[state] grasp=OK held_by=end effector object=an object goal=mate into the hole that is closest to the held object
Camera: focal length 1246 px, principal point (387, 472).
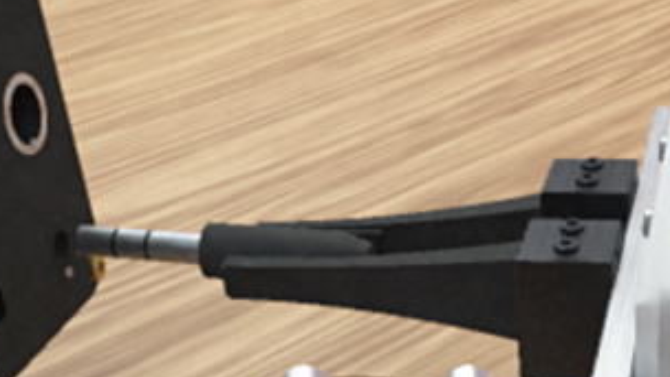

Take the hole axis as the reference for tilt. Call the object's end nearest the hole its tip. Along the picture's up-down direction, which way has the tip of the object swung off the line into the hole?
Upward
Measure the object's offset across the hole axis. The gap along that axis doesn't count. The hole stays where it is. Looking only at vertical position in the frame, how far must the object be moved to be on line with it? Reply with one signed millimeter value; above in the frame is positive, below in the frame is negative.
-1 mm
